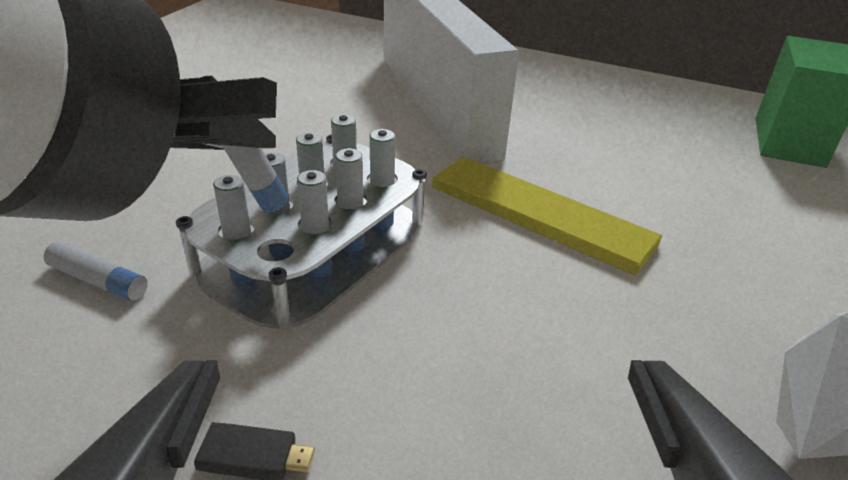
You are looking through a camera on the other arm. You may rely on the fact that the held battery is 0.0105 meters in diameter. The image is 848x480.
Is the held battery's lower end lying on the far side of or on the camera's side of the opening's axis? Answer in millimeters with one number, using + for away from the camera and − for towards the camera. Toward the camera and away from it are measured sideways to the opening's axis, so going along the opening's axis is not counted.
3.8
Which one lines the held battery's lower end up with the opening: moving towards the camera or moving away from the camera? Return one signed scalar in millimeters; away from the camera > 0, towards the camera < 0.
-3.8
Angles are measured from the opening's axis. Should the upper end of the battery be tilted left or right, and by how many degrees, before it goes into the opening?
Right, 19 degrees
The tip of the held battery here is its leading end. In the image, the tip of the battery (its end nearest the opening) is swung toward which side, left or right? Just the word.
right
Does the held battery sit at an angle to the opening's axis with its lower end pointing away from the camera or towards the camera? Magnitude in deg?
away, 2°
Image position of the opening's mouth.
(275, 249)
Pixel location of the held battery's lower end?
(275, 202)
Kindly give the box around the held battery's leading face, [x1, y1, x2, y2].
[261, 192, 288, 212]
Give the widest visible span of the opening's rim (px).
38 px
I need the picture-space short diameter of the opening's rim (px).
22 px
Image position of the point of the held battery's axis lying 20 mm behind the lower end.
(248, 158)
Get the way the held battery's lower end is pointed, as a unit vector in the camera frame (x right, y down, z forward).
[0.28, 0.68, 0.67]
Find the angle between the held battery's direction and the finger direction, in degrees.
42°
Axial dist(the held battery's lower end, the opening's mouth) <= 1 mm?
no
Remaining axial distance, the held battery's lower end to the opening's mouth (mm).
17.9 mm
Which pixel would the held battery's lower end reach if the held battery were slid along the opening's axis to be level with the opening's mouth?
(279, 243)
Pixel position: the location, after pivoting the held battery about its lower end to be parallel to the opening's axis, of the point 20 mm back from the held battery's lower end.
(269, 152)
